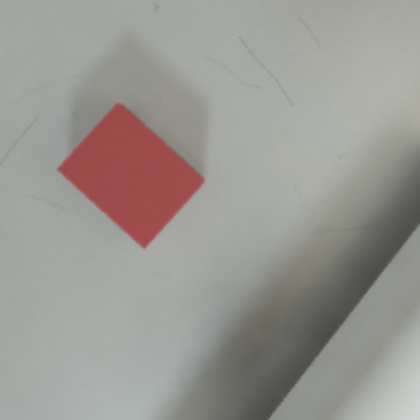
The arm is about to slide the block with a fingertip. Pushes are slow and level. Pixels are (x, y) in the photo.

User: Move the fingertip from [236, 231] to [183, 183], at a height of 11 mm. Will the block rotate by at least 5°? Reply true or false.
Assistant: true
